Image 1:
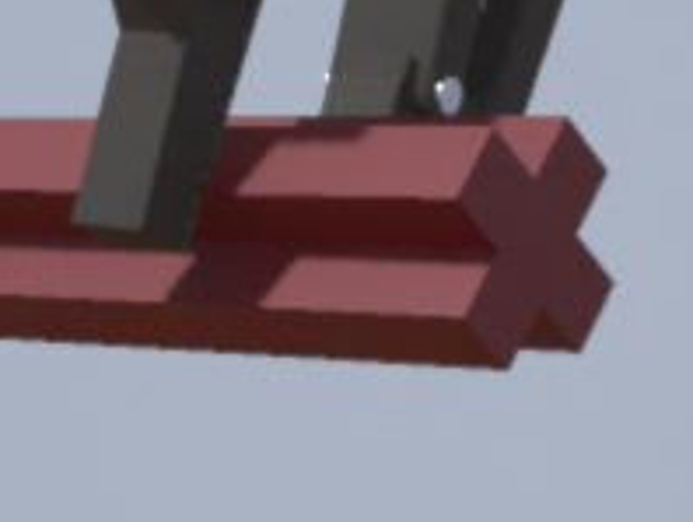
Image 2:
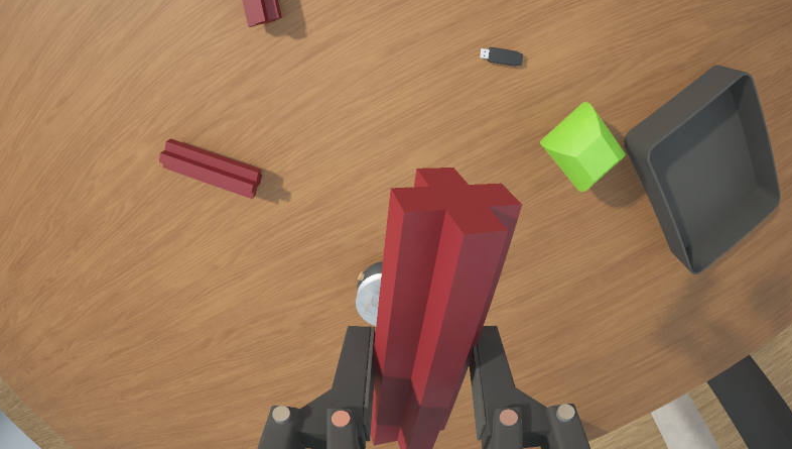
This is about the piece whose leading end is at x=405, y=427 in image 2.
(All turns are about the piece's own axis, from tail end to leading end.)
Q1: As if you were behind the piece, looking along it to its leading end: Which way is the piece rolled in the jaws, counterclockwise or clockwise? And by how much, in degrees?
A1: Counterclockwise, 18°
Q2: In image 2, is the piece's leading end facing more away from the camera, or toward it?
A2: Away
